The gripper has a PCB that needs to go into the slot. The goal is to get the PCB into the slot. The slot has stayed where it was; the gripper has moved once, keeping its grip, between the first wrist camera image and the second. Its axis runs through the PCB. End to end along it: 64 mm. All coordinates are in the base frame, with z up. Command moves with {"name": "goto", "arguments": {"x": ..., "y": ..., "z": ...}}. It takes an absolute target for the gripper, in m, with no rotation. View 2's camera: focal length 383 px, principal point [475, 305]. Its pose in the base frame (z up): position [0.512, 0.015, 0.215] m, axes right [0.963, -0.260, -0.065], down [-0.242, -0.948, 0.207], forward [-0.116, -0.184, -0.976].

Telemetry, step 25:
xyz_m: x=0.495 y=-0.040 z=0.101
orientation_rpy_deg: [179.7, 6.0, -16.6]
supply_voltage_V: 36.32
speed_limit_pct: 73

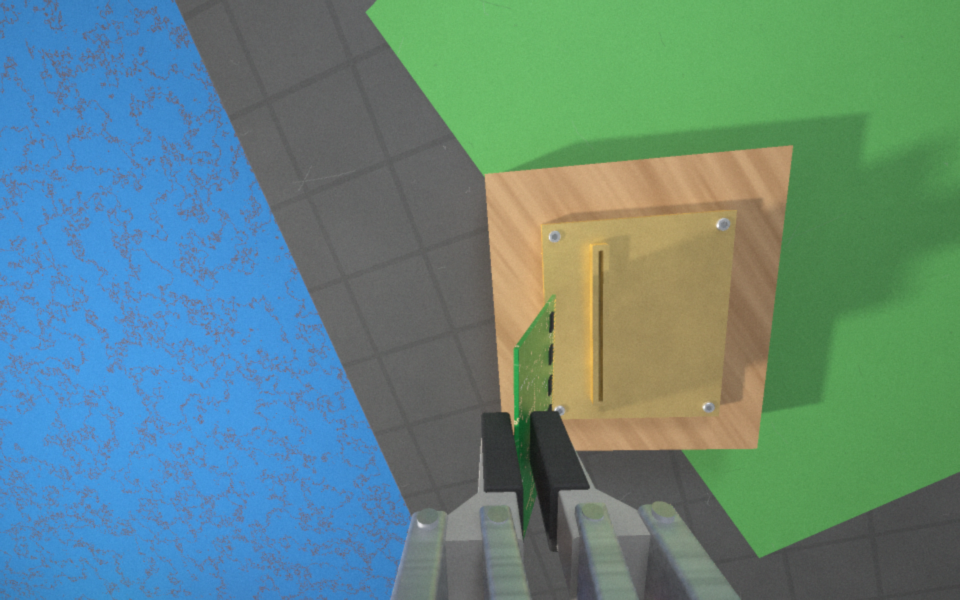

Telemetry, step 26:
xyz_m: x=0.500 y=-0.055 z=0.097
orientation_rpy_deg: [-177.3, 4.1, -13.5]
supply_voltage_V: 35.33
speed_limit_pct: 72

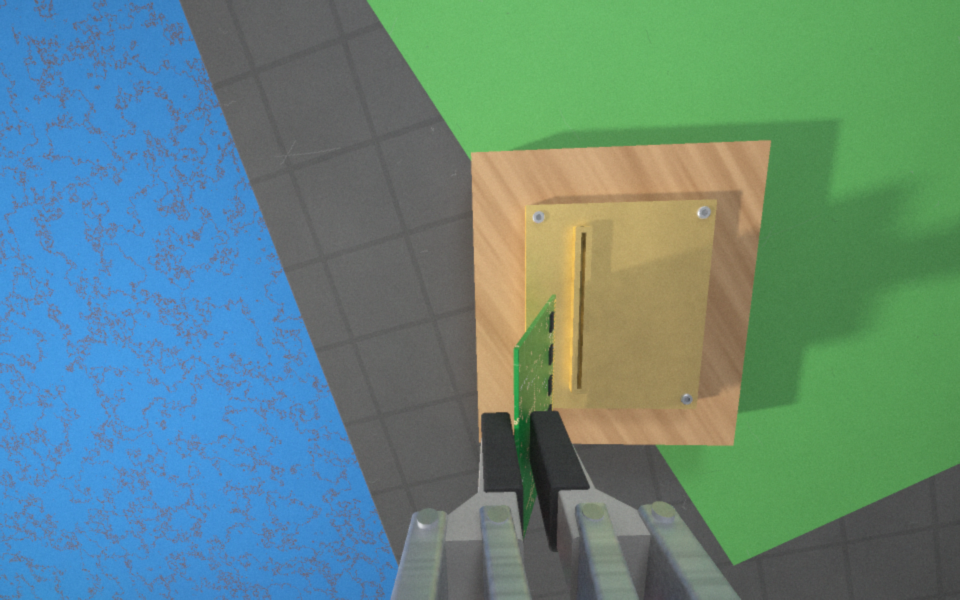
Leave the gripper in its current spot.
{"name": "goto", "arguments": {"x": 0.500, "y": -0.055, "z": 0.097}}
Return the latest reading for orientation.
[-177.3, 4.1, -13.5]
